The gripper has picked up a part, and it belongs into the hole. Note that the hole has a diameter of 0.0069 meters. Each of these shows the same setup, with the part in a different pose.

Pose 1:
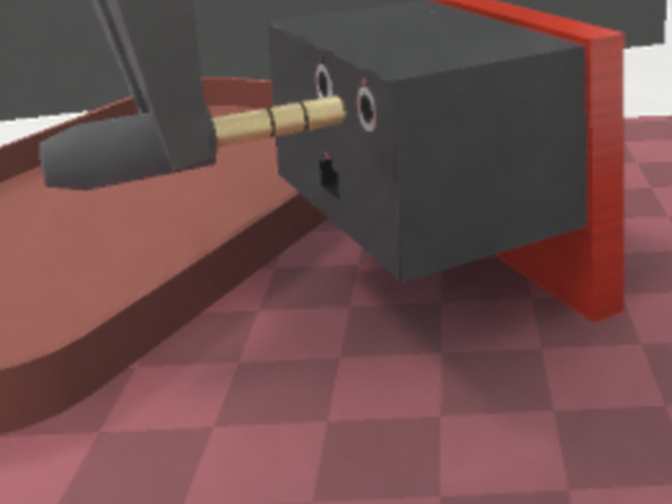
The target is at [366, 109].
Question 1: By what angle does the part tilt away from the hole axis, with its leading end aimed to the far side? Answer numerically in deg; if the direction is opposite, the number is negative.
-1

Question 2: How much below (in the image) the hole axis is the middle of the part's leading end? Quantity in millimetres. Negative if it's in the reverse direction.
-1.0

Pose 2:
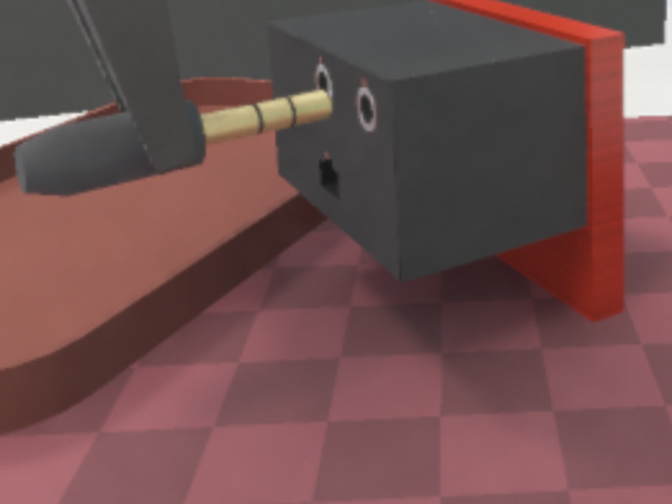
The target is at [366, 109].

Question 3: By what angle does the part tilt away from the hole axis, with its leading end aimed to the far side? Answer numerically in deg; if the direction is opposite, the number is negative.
5

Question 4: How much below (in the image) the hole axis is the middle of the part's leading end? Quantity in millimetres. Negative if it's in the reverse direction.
-2.8

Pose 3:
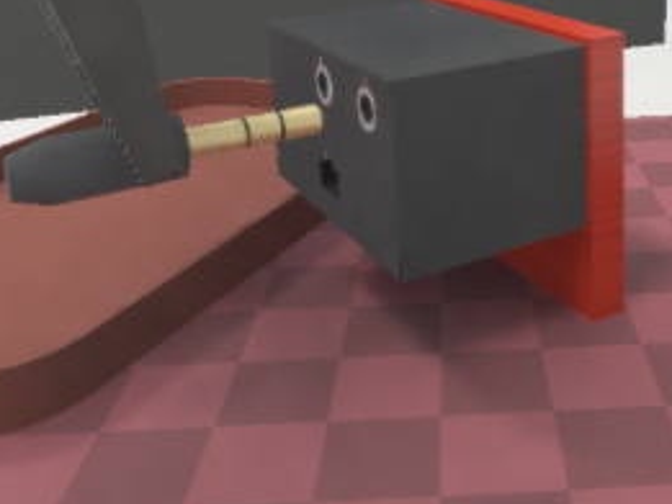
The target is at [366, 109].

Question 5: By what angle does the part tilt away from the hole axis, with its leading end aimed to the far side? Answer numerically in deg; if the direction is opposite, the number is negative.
0

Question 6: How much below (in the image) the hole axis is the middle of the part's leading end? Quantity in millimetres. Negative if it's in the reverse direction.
0.0

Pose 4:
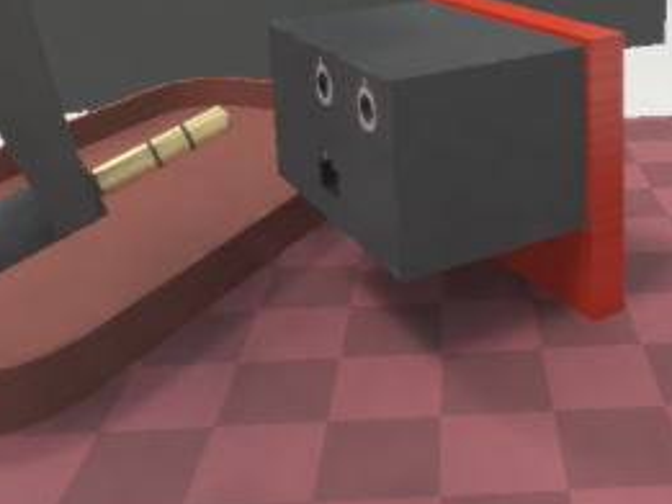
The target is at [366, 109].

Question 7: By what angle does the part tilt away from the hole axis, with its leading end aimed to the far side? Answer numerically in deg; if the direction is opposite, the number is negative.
-5

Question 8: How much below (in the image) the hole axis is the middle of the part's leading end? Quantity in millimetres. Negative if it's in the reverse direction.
-4.1

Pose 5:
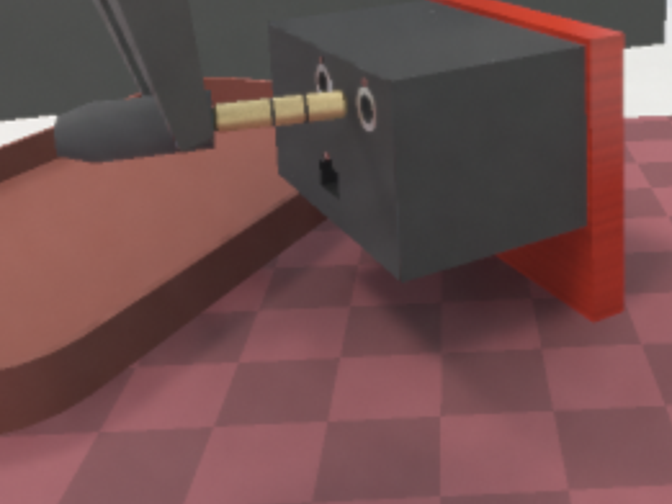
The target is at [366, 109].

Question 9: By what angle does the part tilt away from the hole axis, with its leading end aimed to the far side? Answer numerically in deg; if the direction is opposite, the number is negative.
-12

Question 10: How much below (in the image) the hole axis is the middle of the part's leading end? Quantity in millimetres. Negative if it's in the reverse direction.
-2.1

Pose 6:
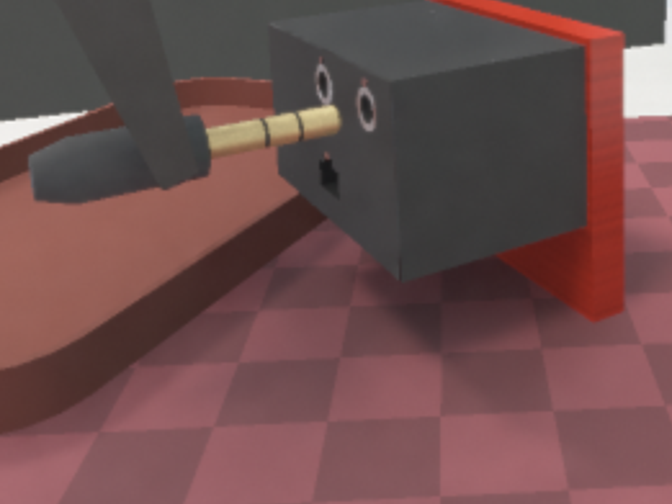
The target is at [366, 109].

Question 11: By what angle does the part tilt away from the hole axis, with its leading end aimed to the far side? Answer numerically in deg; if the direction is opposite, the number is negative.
0

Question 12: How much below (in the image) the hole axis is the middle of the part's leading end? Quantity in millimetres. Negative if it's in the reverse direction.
0.9

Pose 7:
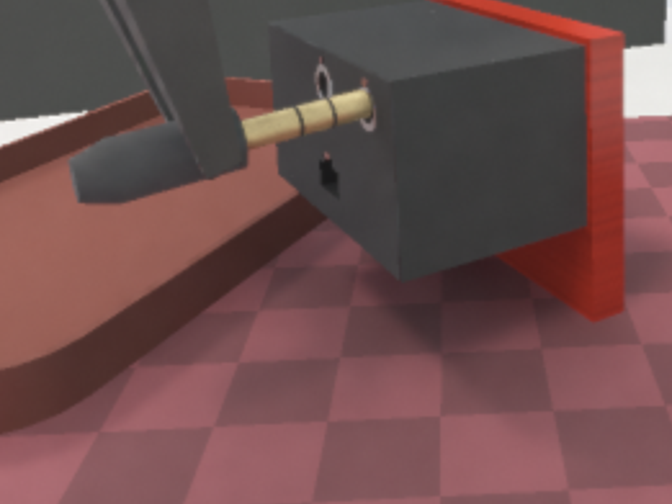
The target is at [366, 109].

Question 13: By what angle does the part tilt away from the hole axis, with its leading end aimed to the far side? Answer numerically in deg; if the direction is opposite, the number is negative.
-1

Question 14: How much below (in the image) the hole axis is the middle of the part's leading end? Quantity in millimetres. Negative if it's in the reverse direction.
-1.4

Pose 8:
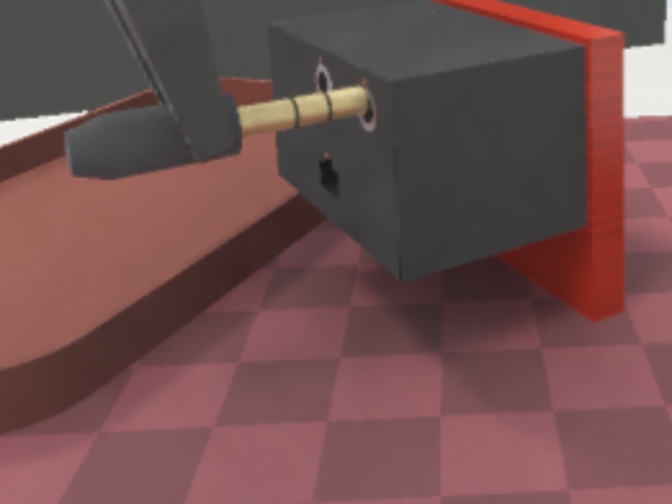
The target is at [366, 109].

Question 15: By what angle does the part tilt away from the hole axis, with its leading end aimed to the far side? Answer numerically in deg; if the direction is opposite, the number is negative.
-2

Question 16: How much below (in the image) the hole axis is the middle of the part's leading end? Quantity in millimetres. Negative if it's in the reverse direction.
-2.2
